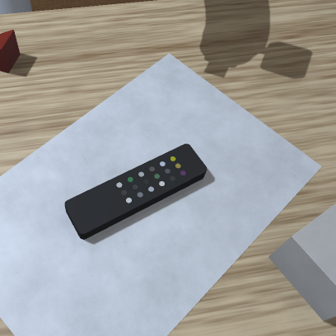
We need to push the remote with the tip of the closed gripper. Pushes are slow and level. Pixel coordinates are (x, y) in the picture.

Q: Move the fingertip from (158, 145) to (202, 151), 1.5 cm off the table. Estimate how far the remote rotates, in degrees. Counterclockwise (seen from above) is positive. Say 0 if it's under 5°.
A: -10
